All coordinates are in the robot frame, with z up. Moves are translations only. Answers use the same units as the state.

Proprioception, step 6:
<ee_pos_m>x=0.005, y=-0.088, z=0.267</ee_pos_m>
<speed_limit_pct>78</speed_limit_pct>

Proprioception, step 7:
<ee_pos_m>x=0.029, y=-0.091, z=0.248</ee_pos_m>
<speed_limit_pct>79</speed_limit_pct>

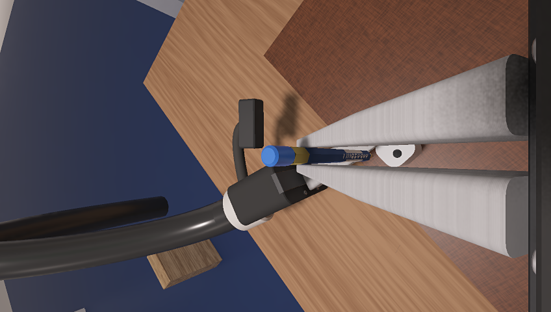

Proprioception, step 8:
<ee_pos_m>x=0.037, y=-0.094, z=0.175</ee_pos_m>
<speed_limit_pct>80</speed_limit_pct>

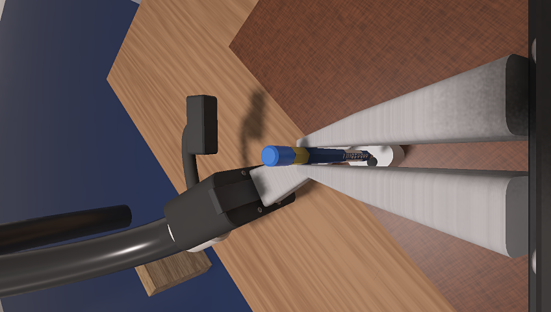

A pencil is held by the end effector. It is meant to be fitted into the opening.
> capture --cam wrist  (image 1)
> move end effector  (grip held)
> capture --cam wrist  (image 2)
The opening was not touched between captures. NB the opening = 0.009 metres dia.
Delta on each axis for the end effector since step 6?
x=0.032, y=-0.006, z=-0.092

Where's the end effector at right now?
x=0.037, y=-0.094, z=0.175
